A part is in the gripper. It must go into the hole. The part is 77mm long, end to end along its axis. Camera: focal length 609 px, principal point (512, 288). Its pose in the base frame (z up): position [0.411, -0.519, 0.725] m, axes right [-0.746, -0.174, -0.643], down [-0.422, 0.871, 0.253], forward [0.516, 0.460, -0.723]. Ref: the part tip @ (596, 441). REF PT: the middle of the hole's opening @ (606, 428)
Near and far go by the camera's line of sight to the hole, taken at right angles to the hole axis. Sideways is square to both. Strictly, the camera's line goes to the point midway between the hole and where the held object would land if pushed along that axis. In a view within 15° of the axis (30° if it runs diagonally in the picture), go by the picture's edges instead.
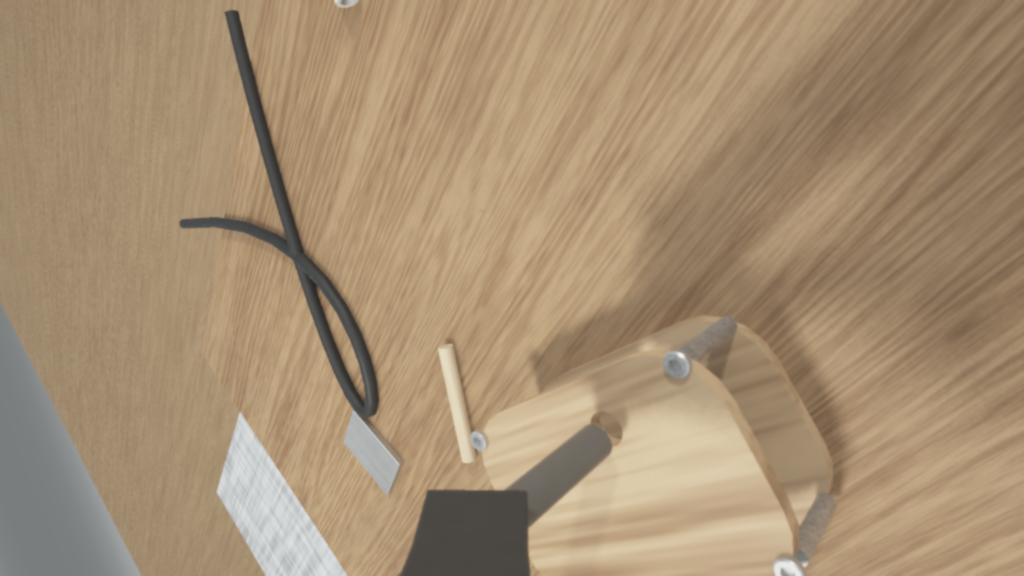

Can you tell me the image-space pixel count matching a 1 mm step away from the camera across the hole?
2.8

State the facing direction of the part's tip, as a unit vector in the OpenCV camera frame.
[0.64, -0.28, 0.71]

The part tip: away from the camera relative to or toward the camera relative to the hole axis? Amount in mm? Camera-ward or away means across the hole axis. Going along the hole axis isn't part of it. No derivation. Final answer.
toward, 2.0 mm

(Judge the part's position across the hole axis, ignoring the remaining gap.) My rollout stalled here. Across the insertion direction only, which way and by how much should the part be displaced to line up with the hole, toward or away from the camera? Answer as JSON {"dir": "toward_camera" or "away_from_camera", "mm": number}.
{"dir": "away_from_camera", "mm": 2.0}

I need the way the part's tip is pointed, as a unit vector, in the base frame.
[0.01, -0.03, -1.00]

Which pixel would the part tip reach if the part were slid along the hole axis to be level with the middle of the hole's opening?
(612, 428)

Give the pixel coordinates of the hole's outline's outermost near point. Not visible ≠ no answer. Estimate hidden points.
(617, 420)

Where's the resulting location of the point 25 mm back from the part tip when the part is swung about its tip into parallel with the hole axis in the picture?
(534, 490)

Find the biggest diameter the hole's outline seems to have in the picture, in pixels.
39 px

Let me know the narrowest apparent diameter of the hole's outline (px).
27 px

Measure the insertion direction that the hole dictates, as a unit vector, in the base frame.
[0.00, 0.00, -1.00]

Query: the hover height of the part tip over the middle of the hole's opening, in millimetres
8.0 mm

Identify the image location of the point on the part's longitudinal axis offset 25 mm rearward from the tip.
(534, 493)

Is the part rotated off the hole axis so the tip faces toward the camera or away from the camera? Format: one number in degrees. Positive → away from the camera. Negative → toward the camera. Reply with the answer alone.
-1

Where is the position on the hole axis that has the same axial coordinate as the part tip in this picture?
(589, 442)
